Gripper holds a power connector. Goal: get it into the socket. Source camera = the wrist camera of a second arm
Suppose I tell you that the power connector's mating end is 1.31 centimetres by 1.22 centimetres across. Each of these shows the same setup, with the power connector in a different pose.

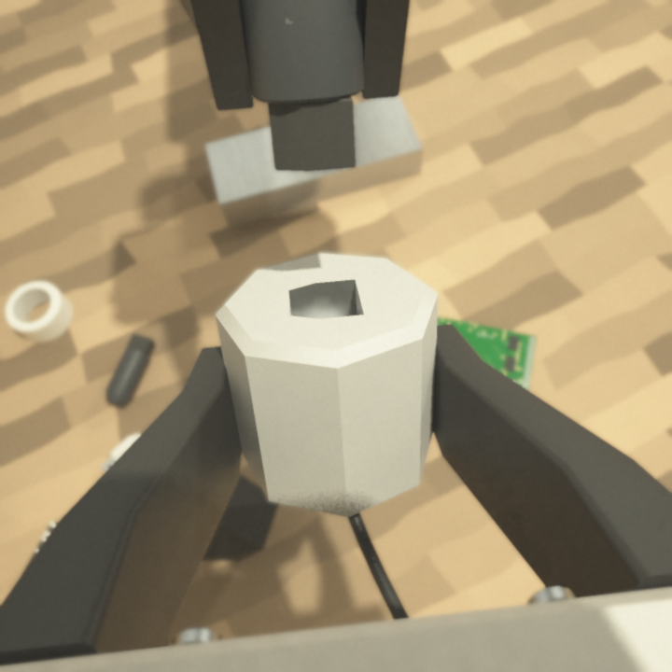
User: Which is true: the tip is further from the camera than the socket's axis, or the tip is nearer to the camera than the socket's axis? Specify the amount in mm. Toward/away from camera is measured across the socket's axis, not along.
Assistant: 0 mm
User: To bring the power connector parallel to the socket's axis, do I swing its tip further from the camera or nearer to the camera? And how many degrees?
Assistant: 0°
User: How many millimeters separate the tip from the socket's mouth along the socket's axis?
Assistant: 25 mm

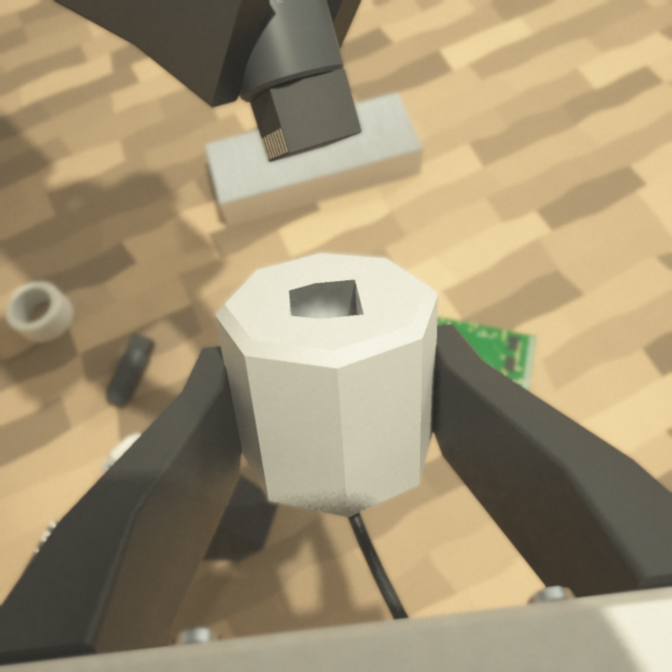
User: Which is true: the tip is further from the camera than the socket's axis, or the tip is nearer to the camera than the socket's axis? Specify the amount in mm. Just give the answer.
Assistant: Further, 3 mm
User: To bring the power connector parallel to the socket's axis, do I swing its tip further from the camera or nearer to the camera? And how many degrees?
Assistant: Further, 17°
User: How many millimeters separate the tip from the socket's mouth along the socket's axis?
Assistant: 26 mm

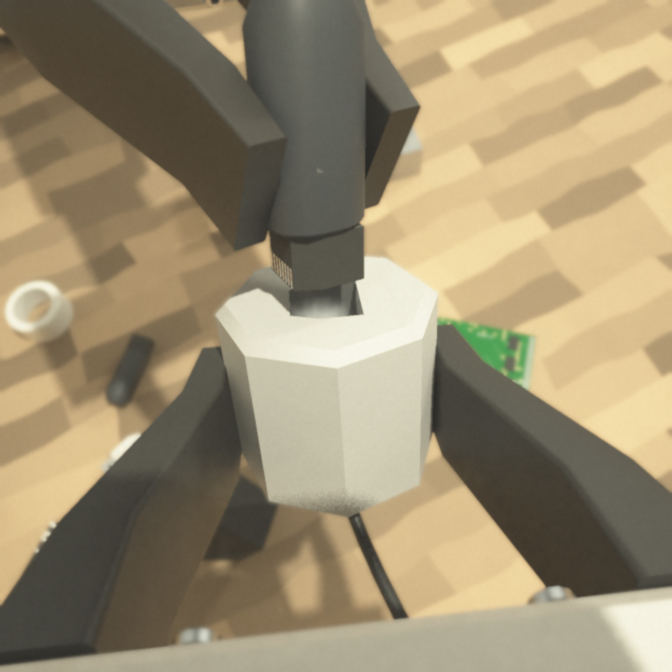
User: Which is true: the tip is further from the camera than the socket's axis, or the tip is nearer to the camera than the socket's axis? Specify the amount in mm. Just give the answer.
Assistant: Nearer, 2 mm
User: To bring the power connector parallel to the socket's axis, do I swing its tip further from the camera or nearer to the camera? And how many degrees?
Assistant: Nearer, 1°
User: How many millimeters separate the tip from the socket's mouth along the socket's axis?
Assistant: 6 mm

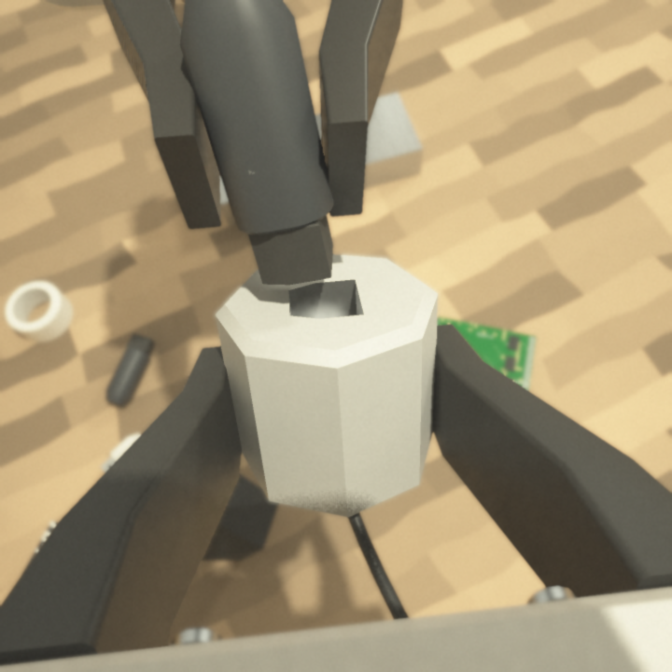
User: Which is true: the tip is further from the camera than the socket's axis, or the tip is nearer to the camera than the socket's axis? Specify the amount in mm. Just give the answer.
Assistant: Further, 1 mm
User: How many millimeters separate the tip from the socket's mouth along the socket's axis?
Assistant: 6 mm

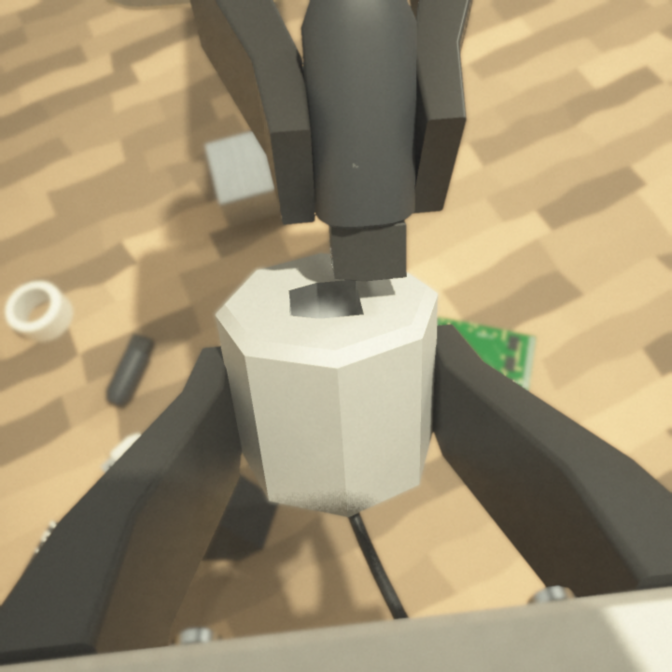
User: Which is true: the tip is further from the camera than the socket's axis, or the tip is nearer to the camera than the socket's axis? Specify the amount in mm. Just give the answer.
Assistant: Further, 2 mm
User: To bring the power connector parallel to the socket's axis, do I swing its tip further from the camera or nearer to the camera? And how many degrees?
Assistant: 0°
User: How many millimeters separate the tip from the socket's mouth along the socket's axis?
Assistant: 5 mm

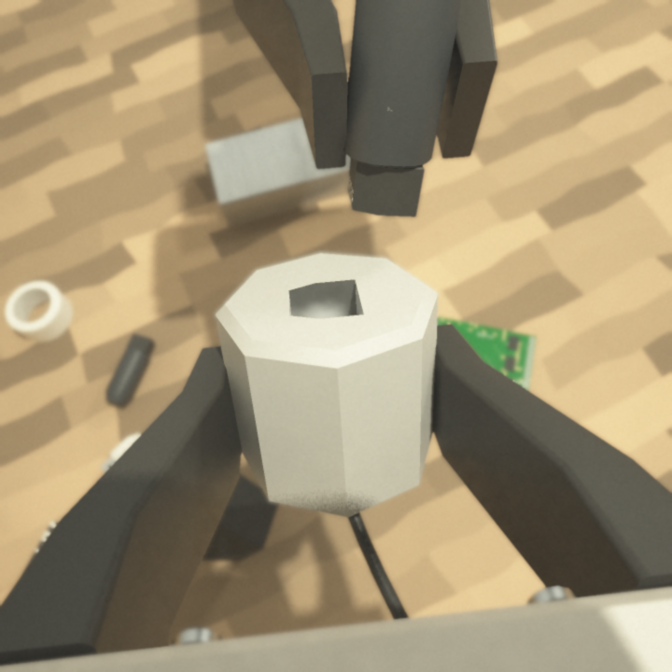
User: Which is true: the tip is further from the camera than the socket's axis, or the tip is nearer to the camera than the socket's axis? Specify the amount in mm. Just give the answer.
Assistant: Further, 19 mm
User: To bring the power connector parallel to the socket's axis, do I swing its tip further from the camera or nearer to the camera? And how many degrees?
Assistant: Nearer, 6°
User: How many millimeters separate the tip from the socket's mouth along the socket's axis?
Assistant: 11 mm

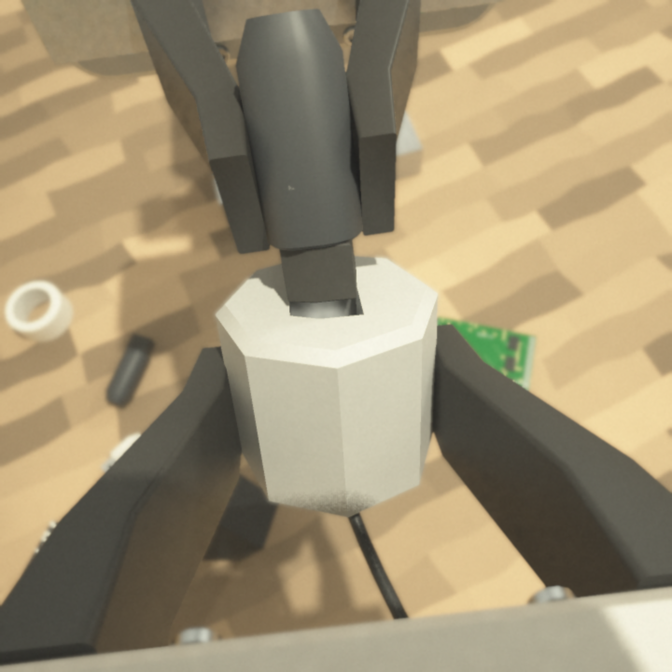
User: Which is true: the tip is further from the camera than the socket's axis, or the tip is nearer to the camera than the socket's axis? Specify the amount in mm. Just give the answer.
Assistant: Further, 1 mm
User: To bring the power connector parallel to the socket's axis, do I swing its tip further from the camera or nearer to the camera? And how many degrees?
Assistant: Further, 7°
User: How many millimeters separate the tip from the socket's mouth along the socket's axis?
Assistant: 1 mm
